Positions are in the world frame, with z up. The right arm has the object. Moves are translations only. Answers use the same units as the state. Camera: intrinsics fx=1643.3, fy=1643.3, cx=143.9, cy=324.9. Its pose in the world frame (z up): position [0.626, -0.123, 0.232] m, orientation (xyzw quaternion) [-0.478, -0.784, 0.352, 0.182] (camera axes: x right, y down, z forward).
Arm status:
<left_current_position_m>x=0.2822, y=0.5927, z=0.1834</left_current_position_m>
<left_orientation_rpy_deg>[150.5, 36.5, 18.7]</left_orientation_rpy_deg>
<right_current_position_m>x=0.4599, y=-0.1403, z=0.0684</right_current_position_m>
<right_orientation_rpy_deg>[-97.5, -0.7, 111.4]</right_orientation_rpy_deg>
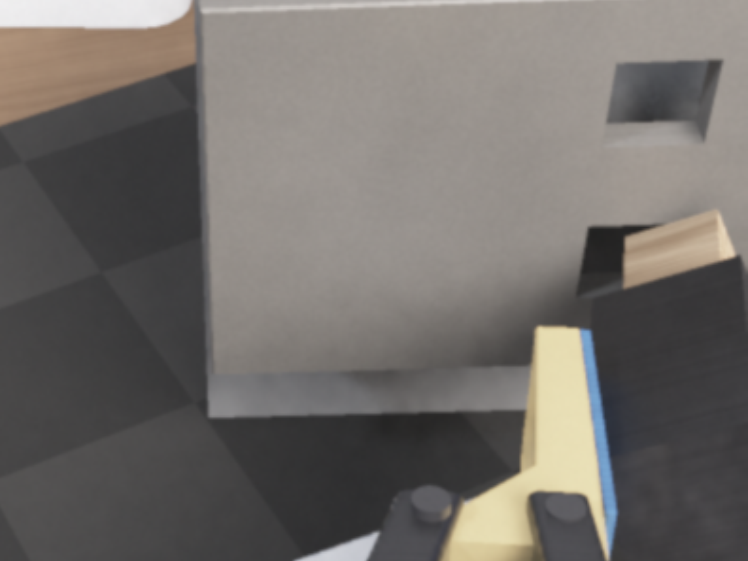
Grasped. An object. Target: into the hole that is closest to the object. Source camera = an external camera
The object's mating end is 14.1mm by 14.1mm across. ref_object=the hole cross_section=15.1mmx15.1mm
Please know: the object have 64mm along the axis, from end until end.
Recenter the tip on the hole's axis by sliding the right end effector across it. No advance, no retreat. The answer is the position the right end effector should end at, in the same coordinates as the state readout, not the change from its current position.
x=0.4633, y=-0.1468, z=0.0649
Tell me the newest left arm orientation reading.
[150.5, 36.5, 18.7]
